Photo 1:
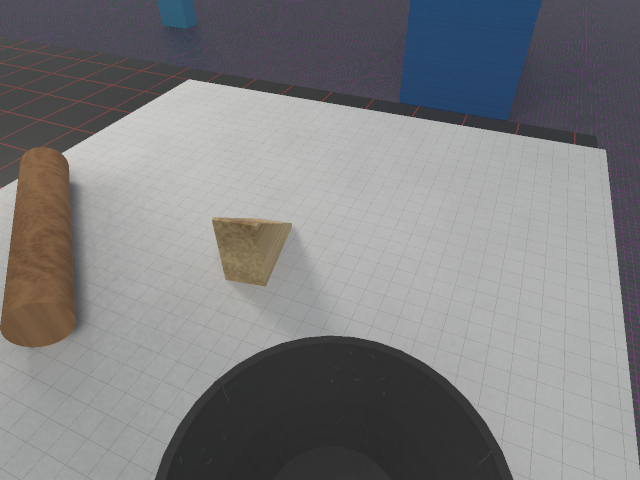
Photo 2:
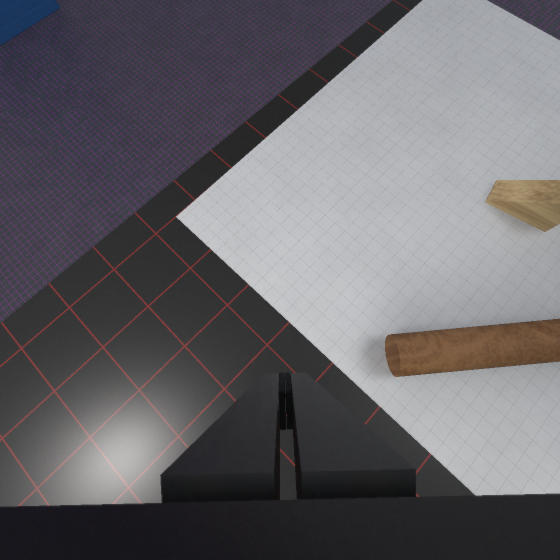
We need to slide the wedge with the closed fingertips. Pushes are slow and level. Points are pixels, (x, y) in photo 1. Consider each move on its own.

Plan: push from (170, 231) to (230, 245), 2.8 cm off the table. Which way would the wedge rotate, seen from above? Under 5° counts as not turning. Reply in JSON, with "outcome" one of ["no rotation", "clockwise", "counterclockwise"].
{"outcome": "counterclockwise"}

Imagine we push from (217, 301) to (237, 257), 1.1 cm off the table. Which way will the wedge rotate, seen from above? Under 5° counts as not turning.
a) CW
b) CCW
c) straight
a

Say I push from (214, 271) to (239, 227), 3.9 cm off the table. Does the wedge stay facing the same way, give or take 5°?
Yes

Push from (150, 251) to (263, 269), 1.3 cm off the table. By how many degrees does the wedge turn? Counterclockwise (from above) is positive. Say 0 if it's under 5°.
53

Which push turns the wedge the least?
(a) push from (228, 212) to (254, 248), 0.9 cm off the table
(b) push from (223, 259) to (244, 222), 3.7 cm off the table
(b)
